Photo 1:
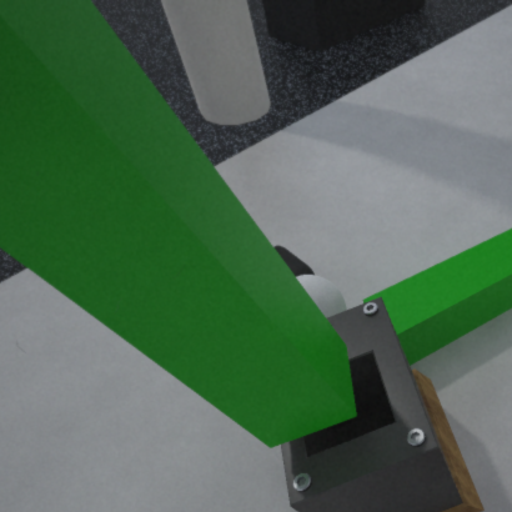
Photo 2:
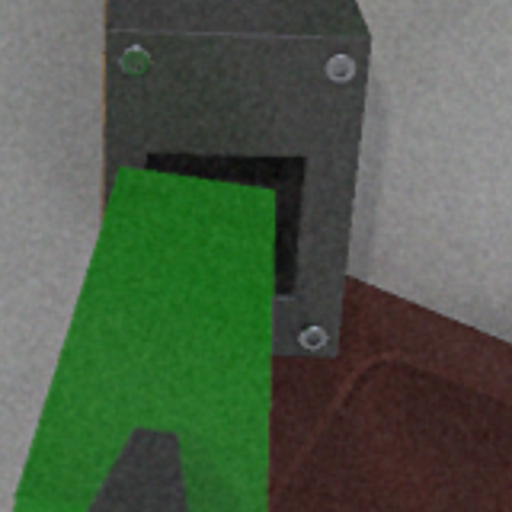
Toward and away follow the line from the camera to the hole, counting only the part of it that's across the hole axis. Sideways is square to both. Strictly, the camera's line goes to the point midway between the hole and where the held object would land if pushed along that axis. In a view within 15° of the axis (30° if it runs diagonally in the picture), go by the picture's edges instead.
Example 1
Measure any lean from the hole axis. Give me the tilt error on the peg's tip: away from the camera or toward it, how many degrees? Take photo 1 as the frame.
Toward the camera, 5.3°

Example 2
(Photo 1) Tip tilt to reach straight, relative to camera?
5.3° away from the camera.

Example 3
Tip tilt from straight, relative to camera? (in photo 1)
5.3° toward the camera.

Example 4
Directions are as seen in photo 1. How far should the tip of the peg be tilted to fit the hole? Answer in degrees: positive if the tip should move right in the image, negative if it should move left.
-4.0°

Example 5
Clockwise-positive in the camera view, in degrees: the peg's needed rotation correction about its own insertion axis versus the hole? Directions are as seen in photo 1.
-5.3°

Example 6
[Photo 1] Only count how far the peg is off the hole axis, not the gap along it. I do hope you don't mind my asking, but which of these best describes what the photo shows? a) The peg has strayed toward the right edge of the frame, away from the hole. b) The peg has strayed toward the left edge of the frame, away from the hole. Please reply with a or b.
b

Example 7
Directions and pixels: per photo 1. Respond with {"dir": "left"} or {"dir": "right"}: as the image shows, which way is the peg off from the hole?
{"dir": "left"}

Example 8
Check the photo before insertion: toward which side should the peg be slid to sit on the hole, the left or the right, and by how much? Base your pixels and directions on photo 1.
The right, 7 mm
